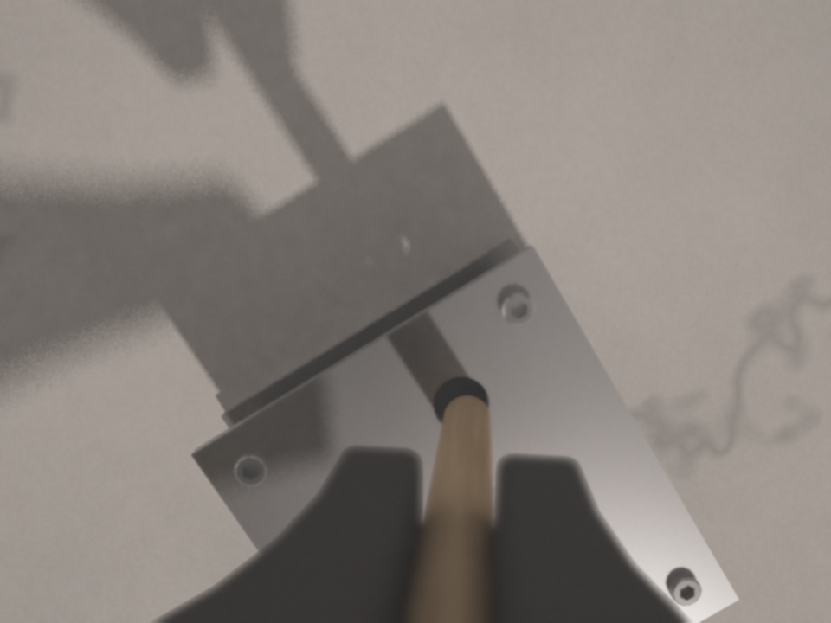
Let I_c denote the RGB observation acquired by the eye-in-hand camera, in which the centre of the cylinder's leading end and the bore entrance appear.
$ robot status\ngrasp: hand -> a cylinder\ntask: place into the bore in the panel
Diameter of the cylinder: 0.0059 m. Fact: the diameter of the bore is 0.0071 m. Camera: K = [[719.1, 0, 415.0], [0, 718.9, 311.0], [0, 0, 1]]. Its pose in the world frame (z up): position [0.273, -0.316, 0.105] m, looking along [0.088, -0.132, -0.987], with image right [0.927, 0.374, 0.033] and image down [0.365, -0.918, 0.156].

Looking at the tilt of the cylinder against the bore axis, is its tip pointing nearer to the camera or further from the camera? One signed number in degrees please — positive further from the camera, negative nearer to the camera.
3
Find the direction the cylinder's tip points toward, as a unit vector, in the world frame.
[0.12, 0.04, -0.99]
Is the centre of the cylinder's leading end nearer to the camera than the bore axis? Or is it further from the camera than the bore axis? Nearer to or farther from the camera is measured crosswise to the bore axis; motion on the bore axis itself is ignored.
further
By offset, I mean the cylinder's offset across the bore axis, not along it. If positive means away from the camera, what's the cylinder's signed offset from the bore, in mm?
+1.9 mm
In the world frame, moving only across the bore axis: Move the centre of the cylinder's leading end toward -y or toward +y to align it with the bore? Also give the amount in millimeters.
+y, 1.3 mm
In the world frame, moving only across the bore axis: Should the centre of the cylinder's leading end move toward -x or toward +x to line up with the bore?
-x
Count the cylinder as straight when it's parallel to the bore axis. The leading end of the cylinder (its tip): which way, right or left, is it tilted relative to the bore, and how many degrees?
Right, 7°
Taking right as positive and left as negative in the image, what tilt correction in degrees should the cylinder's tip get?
-7°
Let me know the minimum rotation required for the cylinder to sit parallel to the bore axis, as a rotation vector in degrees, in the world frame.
[-2, 7, 0]
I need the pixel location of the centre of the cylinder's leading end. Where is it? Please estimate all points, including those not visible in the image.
(467, 418)
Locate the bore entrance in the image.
(461, 404)
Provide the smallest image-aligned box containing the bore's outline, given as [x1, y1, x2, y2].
[433, 376, 489, 431]
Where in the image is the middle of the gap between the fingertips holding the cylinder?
(457, 535)
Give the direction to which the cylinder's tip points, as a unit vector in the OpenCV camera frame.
[0.10, -0.14, 0.98]
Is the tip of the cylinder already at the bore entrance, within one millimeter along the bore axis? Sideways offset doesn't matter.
yes
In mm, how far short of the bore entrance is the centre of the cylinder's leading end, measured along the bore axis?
0.5 mm
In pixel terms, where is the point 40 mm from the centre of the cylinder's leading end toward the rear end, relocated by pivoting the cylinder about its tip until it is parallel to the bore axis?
(526, 591)
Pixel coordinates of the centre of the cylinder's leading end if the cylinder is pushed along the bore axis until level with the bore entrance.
(466, 417)
